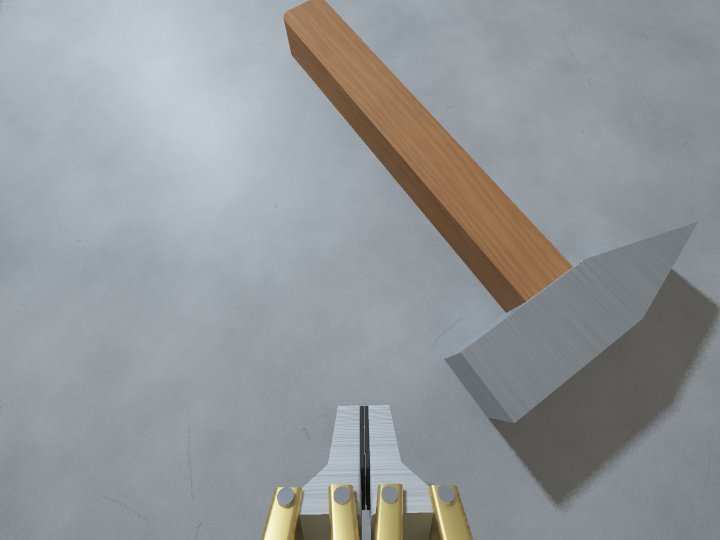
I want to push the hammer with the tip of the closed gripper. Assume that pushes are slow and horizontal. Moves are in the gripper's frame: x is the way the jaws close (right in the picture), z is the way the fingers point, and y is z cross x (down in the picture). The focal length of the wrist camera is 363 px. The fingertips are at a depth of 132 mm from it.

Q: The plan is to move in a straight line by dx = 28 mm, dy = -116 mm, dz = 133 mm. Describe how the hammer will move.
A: It slides, and turns clockwise by about 20° (seen from above).

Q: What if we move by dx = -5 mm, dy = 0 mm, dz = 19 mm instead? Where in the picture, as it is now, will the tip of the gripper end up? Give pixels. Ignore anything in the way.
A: [352, 386]
